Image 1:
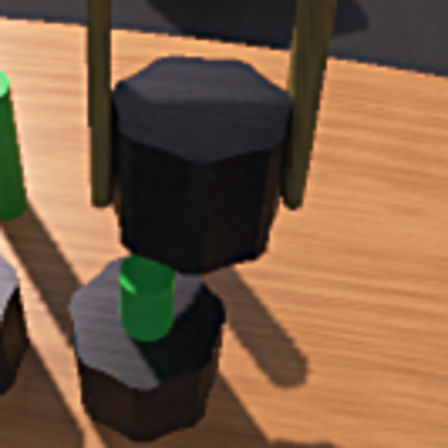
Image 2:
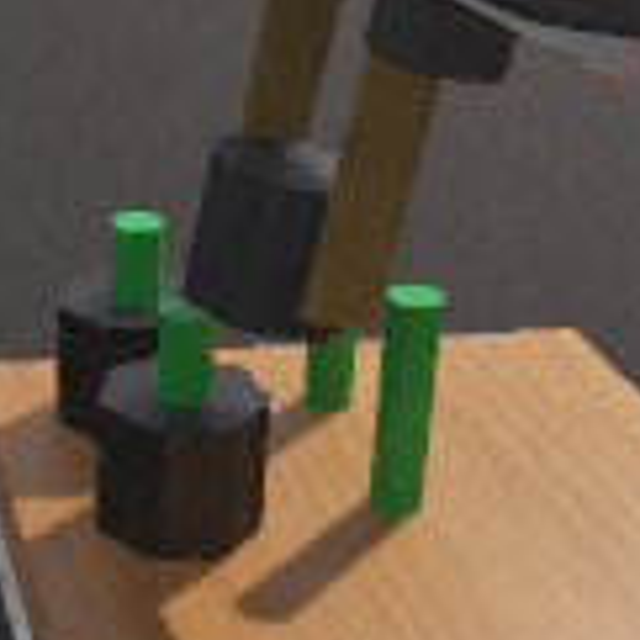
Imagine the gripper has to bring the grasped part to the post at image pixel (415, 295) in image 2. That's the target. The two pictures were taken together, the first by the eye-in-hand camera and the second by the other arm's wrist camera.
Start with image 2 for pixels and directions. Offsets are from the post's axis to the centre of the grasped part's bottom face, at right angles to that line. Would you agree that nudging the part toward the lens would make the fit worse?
Yes
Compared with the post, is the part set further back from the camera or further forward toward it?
Further forward
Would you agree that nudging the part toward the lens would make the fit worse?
Yes
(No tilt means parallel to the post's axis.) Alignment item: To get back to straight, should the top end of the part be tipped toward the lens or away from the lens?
The top end should be tipped 4° toward the lens.
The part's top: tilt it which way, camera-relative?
Toward the camera.
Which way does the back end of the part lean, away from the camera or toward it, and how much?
Away from the camera, 4 degrees.
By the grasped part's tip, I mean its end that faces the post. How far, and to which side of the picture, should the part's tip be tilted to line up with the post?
9° to the right
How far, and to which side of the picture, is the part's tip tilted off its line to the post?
9° to the left
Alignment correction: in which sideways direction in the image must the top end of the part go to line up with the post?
Left
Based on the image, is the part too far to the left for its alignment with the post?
Yes
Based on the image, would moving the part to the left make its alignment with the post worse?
Yes
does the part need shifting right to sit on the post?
yes
